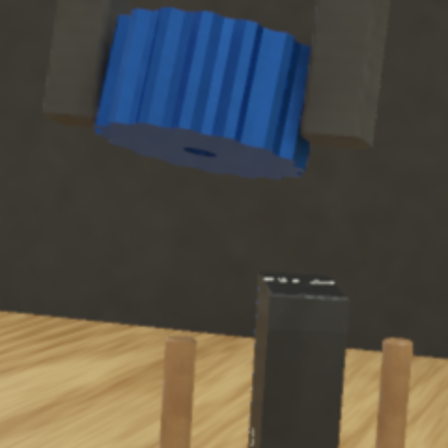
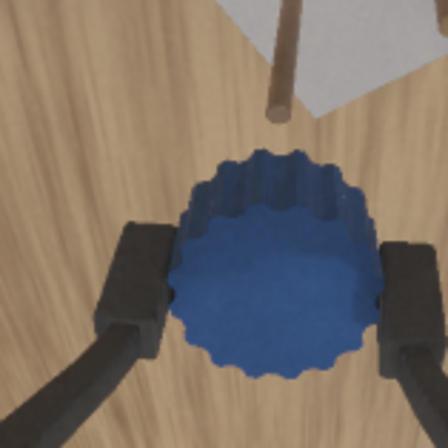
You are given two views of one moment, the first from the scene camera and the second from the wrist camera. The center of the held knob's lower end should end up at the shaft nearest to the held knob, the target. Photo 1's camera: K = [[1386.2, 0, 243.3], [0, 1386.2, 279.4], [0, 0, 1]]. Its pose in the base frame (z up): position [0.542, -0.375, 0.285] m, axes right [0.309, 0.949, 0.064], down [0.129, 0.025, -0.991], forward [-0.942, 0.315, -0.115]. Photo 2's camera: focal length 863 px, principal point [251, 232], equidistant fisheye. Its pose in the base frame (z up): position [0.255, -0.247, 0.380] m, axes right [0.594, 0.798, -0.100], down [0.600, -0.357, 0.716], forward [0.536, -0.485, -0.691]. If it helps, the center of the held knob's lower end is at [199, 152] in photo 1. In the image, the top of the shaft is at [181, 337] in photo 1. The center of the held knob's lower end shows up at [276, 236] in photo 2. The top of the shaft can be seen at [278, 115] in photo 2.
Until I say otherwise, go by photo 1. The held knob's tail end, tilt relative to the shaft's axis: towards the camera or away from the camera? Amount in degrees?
12 degrees away
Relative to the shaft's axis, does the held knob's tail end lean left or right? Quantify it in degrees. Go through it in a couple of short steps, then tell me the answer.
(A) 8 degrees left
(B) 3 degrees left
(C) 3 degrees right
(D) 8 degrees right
Leading end at [199, 152]
10 mm back along its center line: [212, 89]
If it were straight, that would be at [203, 87]
The difference has a component of 9.1 px right
At about 6.47 px/mm, that's 9.1 / 6.47 = 1.4 mm
Its tail end leans asin(1.4 / 10) = 8° that way, so its leading end points left
Answer: D
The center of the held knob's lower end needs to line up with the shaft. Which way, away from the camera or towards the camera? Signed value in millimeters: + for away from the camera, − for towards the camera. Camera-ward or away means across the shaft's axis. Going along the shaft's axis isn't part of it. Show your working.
Photo 1: leading end at [199, 152], shaft at [181, 337]
Photo 2: leading end at [276, 236], shaft at [278, 115]
Let g be the gap along the axis, d the offset away from photo 1's camera, and s the offset to the right in photo 1
s ≈ 1.2 mm
In photo 1 it looks 28.8 mm out along the axis: 0.99 g + 0.16 d = 28.8
In photo 2 it looks 20.1 mm out along the axis: 0.62 g - 0.71 d - 0.33 s = 20.1
Solving: g = 29.6 mm, d = -3.0 mm
Answer: 3.0
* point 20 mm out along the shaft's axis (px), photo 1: [188, 212]
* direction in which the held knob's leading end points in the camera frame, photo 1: [-0.20, 0.98, -0.09]
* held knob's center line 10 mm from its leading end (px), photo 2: [276, 270]
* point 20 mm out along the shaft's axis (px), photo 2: [269, 186]
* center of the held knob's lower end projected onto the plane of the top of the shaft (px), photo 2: [288, 125]
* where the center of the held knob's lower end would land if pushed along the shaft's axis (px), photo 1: [188, 341]
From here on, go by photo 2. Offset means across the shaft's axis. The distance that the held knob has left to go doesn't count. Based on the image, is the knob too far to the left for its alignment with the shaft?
No
